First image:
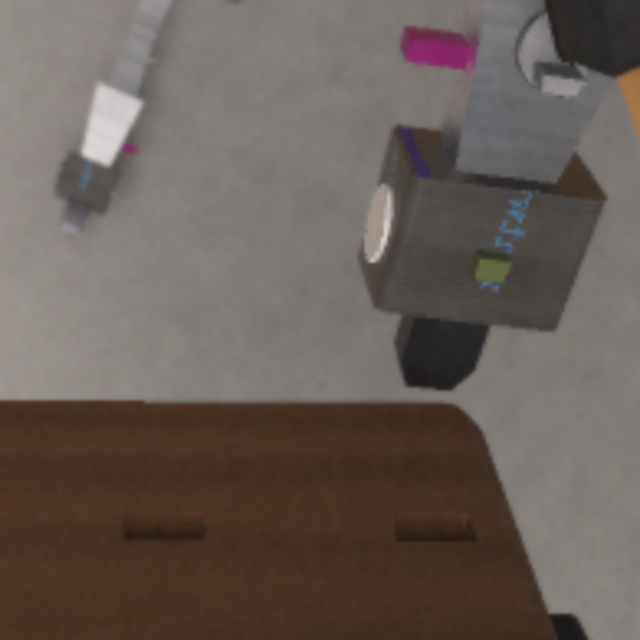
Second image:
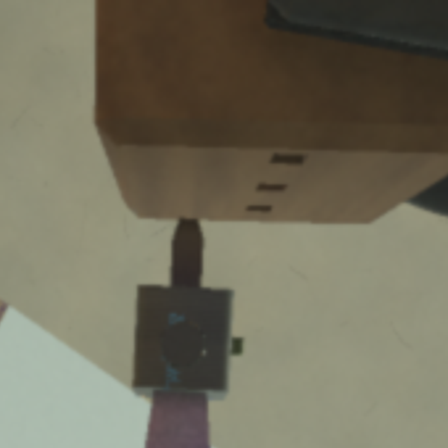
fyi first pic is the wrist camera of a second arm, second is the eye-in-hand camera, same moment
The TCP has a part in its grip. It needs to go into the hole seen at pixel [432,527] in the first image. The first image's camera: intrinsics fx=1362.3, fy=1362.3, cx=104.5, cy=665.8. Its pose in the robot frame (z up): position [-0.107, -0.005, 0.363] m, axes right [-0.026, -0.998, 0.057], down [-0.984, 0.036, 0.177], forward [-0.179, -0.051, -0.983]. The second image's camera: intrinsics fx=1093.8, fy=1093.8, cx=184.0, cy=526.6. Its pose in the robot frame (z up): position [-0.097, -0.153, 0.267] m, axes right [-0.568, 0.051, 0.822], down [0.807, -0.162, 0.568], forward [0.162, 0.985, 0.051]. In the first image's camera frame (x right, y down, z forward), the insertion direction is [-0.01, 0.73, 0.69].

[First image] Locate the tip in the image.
[425, 382]

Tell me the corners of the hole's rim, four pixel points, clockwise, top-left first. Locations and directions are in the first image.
[388, 512], [468, 513], [477, 541], [396, 541]

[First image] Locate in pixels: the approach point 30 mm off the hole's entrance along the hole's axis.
[518, 138]

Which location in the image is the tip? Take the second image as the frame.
[188, 222]

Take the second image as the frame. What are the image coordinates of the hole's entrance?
[288, 159]

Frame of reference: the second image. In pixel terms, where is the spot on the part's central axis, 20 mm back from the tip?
[178, 417]

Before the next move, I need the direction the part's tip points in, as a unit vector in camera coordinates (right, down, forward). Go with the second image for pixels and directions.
[0.05, -1.00, -0.05]

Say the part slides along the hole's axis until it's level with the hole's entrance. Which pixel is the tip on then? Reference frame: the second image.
[190, 156]

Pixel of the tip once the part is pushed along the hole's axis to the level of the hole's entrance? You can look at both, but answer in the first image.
[412, 451]

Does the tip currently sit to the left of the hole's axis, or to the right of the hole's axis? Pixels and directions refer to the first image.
Left

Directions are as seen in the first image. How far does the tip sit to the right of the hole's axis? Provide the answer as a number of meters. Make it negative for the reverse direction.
-0.0028

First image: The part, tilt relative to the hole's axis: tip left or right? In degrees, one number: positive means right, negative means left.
-6

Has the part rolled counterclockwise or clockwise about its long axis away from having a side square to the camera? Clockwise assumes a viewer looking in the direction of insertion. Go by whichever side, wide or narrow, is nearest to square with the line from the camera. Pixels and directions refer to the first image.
Counterclockwise

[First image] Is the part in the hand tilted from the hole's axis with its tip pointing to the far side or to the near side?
Near side

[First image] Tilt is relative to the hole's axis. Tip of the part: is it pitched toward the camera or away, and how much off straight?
Toward, 3°

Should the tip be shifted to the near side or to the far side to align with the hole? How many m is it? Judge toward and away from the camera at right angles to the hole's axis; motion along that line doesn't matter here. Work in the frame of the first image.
Near side, 0.0097 m

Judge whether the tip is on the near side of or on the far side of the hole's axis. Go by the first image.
Far side

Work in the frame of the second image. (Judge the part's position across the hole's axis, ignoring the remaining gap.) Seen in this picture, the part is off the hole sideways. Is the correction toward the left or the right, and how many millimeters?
Toward the right, 10.0 mm

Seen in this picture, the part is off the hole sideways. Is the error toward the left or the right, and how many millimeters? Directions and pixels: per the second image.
Toward the left, 10.0 mm
